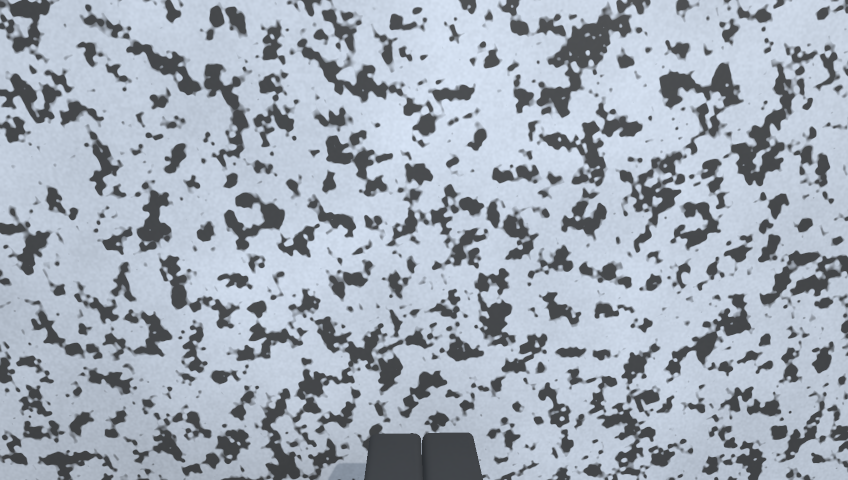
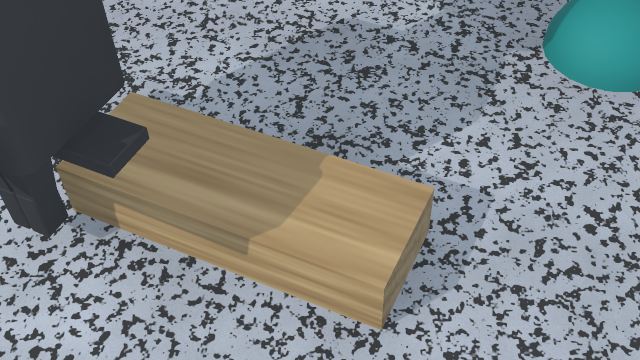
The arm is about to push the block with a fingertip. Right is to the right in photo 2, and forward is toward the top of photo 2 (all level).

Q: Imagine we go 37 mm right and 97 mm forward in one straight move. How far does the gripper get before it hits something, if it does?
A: About 12 mm
